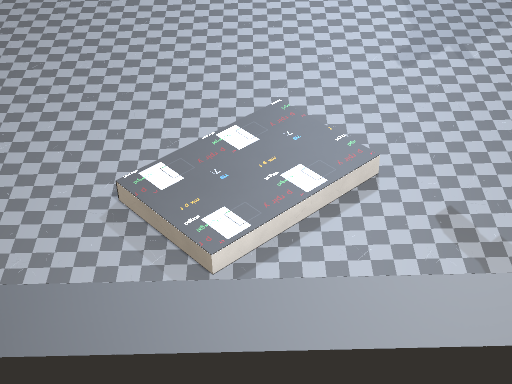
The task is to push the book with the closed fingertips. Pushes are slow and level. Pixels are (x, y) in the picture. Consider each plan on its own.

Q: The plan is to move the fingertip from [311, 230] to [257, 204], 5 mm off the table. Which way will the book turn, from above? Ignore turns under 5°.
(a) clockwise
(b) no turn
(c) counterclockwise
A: a

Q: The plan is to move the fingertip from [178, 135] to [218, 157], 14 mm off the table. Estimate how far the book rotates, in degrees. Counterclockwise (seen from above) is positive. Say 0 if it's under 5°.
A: 0

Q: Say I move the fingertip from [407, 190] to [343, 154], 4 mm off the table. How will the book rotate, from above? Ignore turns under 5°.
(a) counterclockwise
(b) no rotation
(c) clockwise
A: a

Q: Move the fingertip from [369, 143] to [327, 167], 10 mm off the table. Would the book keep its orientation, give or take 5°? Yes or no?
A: No

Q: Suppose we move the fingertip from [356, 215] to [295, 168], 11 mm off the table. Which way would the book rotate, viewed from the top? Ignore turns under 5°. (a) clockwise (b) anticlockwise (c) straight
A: b

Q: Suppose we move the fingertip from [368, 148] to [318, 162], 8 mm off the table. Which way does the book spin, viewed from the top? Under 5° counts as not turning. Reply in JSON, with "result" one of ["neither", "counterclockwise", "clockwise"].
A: {"result": "neither"}

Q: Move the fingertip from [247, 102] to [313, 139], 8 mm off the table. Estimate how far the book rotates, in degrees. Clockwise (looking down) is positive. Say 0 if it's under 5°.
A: 27

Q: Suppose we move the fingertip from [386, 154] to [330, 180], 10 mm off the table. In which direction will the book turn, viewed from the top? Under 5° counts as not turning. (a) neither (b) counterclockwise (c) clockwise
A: c
